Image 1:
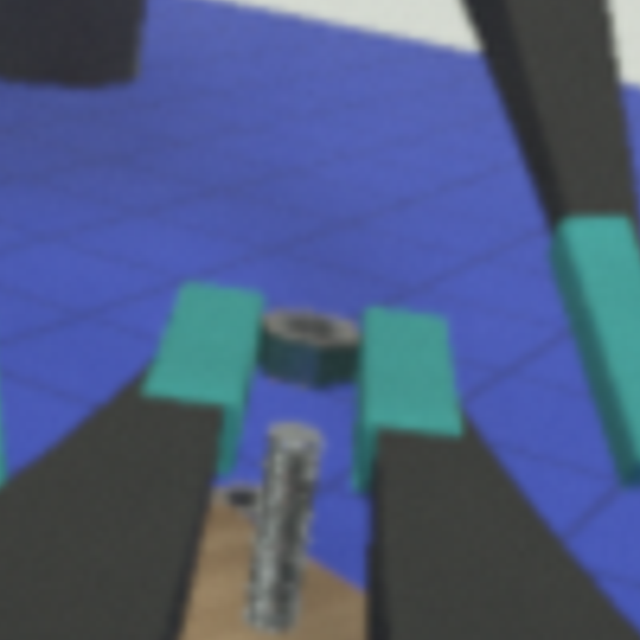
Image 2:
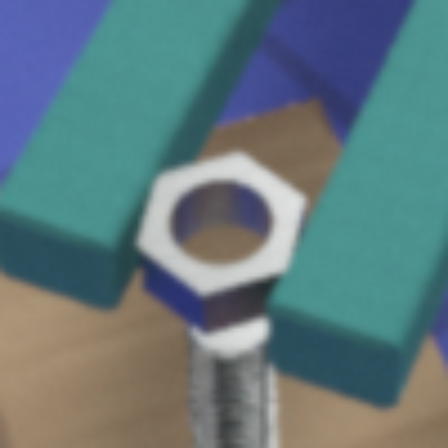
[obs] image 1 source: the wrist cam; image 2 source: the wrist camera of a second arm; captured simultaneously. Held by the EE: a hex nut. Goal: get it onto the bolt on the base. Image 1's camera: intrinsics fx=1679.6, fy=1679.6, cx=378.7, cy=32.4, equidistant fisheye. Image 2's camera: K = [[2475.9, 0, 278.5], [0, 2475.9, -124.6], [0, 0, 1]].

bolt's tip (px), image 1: (295, 432)
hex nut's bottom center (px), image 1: (304, 373)
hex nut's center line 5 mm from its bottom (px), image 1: (311, 327)
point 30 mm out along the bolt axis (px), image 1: (333, 151)
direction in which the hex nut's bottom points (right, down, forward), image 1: [-0.16, 0.98, 0.13]
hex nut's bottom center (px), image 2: (224, 268)
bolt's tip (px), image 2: (230, 317)
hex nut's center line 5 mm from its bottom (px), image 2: (221, 222)
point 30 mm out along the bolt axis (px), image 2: (222, 30)
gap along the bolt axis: 6.5 mm
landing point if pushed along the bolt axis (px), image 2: (226, 323)
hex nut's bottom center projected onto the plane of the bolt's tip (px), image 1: (296, 431)
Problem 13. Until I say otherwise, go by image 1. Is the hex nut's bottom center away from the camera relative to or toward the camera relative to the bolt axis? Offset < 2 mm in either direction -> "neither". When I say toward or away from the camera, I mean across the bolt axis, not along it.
neither
